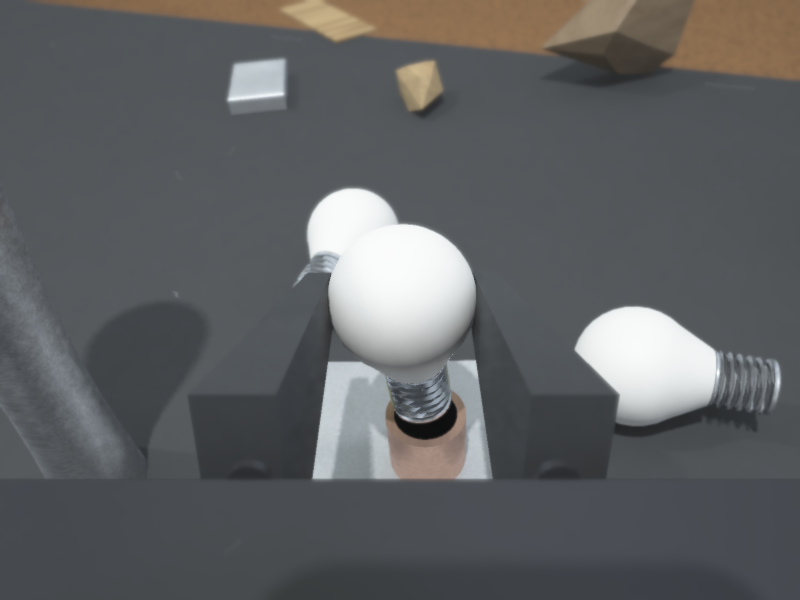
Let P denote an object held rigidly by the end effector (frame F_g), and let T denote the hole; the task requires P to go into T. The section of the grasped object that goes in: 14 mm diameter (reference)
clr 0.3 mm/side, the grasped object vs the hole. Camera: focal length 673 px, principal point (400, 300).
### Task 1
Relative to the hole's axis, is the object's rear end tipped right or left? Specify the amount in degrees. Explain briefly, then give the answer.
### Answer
Leading end at (422, 400)
30 mm back along its center line: (403, 304)
If it were straight, that would be at (416, 303)
The difference has a component of 13.6 px left
At about 5.02 px/mm, that's 13.6 / 5.02 = 2.7 mm
Its rear end leans asin(2.7 / 30) = 5° that way, so its leading end points right
Final answer: left, 5 degrees
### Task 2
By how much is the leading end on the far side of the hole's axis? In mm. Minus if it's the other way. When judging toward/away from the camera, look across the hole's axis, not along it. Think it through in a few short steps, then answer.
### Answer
Leading end at (422, 400), hole at (425, 413)
Gap along the axis ≈ 2.7 mm
Pushed straight in, it lands at (422, 407)
Its miss has a component of 6.2 px farther from the camera
Scale that way ≈ 3.44 px/mm
Offset = 6.2 / 3.44 = 1.8 mm
Final answer: +1.8
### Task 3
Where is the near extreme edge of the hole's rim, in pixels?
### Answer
(427, 439)
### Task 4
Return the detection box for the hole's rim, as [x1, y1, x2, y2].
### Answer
[394, 389, 457, 439]
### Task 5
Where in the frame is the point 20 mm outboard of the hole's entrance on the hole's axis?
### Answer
(422, 353)
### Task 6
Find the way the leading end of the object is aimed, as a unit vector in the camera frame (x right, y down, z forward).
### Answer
[0.15, 0.74, 0.66]
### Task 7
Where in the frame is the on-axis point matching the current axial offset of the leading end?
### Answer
(425, 406)
